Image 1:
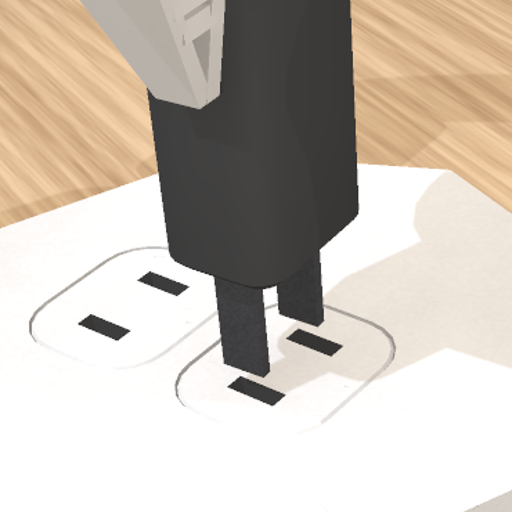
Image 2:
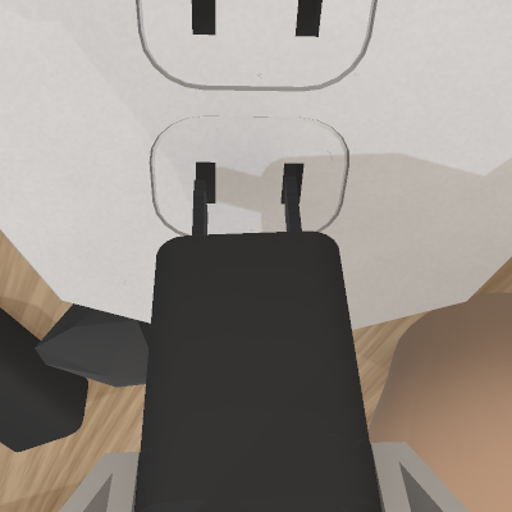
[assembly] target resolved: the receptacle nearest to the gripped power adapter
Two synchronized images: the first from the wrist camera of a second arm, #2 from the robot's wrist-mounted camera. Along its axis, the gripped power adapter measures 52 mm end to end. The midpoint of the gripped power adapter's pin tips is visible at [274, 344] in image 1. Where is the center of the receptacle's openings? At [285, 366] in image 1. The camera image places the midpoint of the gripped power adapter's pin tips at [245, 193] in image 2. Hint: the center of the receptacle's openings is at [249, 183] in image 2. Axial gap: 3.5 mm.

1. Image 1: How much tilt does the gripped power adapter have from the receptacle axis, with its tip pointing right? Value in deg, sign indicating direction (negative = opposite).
0
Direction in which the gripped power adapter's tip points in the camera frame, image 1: [0.08, 0.74, 0.67]
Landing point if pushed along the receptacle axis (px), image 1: [276, 366]
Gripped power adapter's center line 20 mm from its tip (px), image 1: [263, 211]
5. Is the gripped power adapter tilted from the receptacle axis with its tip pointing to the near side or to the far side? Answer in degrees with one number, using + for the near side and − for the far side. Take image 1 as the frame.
0
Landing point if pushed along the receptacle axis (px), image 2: [244, 178]
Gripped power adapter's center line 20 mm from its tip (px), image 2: [249, 297]
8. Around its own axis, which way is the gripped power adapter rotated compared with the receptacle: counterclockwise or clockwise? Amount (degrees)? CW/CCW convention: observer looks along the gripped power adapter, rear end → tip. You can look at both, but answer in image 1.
3° counterclockwise
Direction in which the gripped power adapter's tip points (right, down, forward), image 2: [-0.03, -0.74, 0.67]
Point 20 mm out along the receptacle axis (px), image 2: [253, 282]
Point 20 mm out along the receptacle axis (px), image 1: [275, 236]
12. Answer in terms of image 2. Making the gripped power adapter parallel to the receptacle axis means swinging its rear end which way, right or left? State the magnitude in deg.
0°
